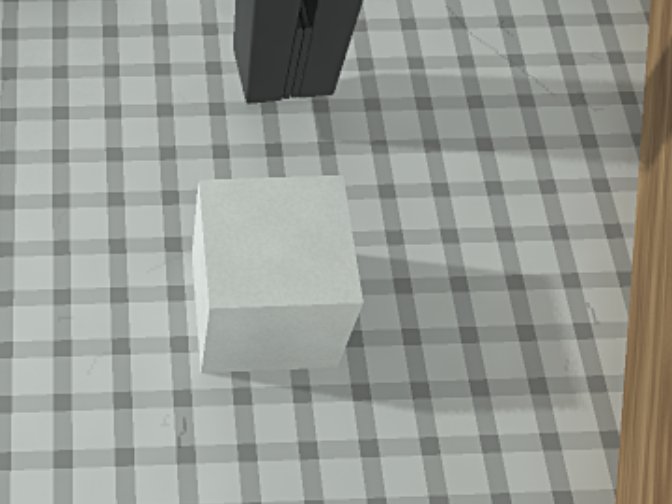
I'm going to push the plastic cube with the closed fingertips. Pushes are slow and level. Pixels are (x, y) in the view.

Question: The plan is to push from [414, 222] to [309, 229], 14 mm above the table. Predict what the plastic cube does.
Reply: It slides, and turns counterclockwise by about 20° (seen from above).
